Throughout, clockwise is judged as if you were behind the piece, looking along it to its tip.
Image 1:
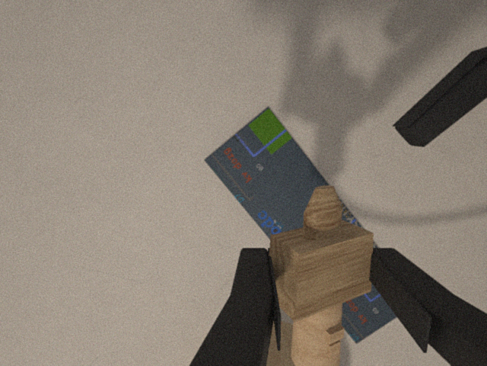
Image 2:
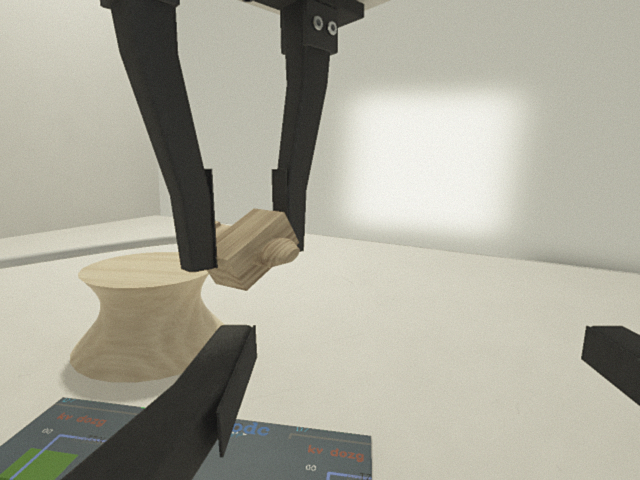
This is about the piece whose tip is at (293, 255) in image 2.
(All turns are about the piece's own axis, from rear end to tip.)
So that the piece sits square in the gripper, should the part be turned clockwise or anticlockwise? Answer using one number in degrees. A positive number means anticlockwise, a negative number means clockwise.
29
